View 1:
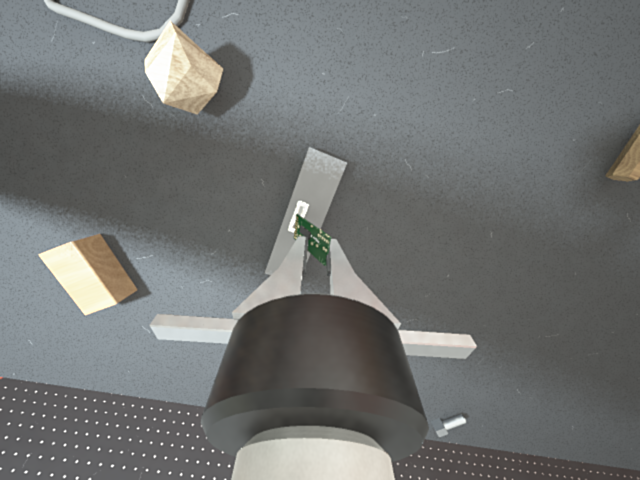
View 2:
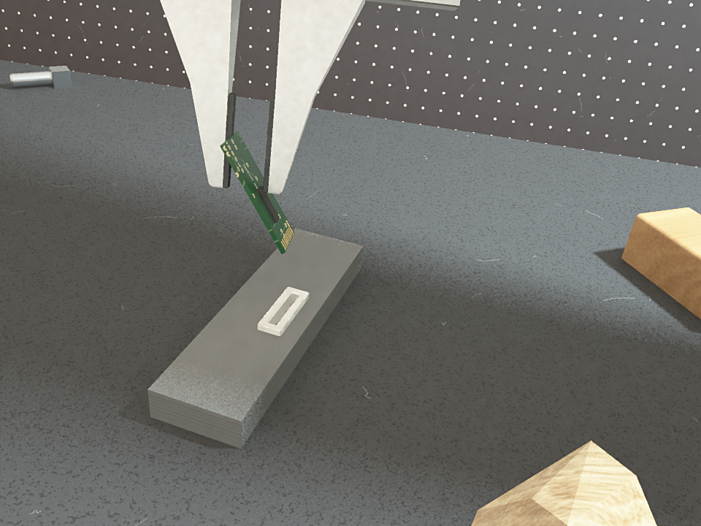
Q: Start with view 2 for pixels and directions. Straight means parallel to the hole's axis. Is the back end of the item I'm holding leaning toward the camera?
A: No.
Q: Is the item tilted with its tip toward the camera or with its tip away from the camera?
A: It's tilted 14° with its tip toward the camera.
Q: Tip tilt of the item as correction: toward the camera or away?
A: As correction, the tip should be tilted 14° away from the camera.
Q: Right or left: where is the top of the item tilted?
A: left
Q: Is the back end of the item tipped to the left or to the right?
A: left
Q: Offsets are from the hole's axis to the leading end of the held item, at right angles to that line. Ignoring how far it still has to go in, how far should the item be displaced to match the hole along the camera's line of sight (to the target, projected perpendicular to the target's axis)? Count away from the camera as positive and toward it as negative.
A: -1 mm
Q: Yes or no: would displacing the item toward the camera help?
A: Yes
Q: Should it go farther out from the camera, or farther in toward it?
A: Farther in toward the camera, 1 mm.
